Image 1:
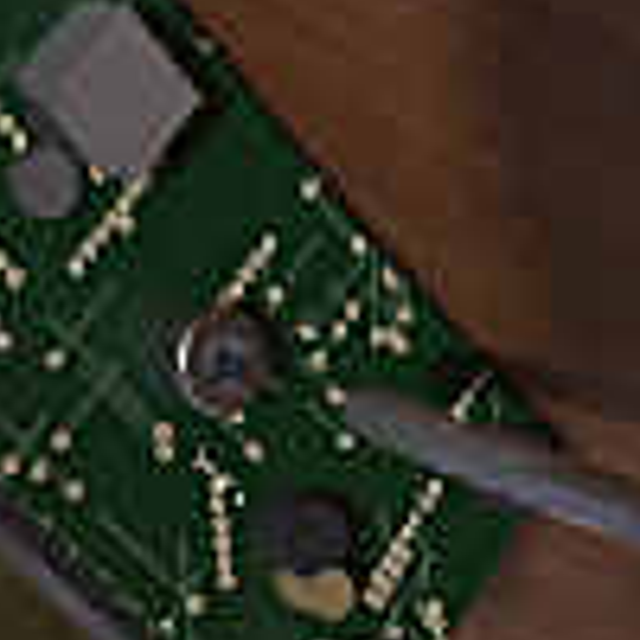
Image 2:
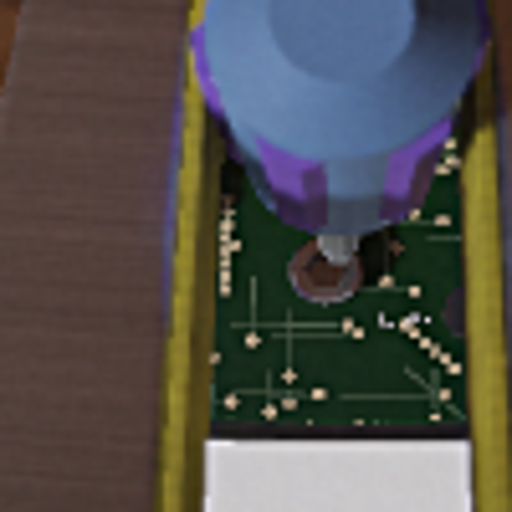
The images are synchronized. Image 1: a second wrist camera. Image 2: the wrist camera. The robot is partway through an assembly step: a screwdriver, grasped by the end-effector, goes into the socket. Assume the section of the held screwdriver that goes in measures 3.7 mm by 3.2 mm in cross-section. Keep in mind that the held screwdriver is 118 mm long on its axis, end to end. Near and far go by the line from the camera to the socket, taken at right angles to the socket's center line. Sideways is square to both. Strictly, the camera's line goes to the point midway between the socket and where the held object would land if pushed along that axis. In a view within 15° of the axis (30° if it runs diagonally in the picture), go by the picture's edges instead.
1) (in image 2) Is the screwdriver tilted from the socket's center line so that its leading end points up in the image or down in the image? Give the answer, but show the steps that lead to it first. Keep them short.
Leading end at x=339, y=248
50 mm back along its center line: x=339, y=192
If it were straight, that would be at x=322, y=164
The difference has a component of 28.3 px down in the image
At about 12.12 px/mm, that's 28.3 / 12.12 = 2.3 mm
Its back end leans asin(2.3 / 50) = 3° that way, so its leading end points up in the image
Final answer: up

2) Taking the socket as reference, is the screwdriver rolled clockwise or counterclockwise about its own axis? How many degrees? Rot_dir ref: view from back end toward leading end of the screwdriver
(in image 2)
Can't tell exactly from this view: somewhere between 27 degrees clockwise and 5 degrees counterclockwise. I'd look again from closer, or from another side.

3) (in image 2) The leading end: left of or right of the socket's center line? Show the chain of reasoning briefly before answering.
Leading end at x=339, y=248, socket at x=325, y=269
Gap along the axis ≈ 14.4 mm
Pushed straight in, it lands at x=343, y=265
Its miss has a component of 17.1 px right
Scale that way ≈ 9.53 px/mm
Offset = 17.1 / 9.53 = 1.8 mm
Final answer: right

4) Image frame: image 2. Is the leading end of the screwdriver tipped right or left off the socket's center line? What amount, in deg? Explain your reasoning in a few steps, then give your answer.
Leading end at x=339, y=248
50 mm back along its center line: x=339, y=192
If it were straight, that would be at x=322, y=164
The difference has a component of 17.3 px right
At about 13.32 px/mm, that's 17.3 / 13.32 = 1.3 mm
Its back end leans asin(1.3 / 50) = 1° that way, so its leading end points left
Final answer: 1 degree left
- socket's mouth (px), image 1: x=225, y=364
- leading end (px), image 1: x=360, y=410
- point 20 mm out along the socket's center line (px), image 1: x=387, y=413
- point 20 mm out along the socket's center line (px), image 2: x=319, y=245
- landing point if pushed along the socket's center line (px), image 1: x=245, y=374
